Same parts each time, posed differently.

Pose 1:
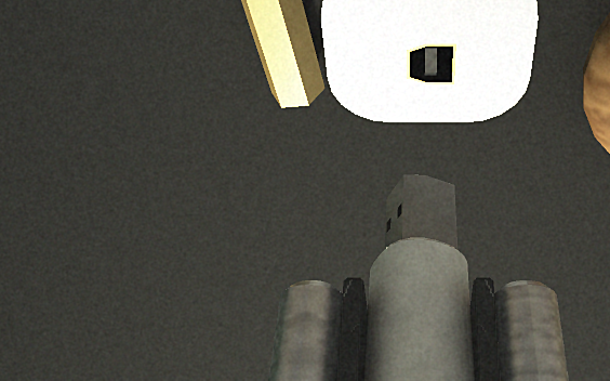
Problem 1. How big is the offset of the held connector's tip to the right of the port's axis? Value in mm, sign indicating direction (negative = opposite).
-2
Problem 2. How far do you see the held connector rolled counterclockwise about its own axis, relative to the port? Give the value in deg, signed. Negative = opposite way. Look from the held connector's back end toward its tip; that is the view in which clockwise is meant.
-26
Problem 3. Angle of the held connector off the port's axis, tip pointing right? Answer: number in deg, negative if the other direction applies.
0
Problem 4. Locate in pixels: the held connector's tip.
[418, 192]
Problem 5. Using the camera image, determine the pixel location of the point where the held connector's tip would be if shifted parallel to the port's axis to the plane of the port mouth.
[418, 51]
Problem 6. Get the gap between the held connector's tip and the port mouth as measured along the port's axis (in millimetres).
32

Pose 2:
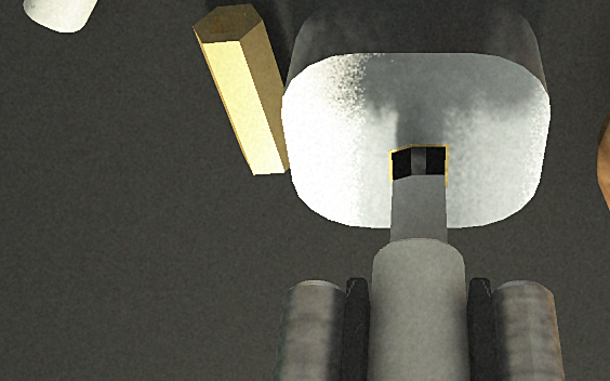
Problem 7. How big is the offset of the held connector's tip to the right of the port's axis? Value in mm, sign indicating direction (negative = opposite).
0
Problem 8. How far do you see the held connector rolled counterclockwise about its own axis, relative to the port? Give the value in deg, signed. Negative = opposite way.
0
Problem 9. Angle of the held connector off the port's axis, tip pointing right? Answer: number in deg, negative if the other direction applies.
0
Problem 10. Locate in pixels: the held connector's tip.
[418, 192]
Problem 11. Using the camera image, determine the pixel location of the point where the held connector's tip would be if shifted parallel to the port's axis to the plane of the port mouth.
[418, 166]
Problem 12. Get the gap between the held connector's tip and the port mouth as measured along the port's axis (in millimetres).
5
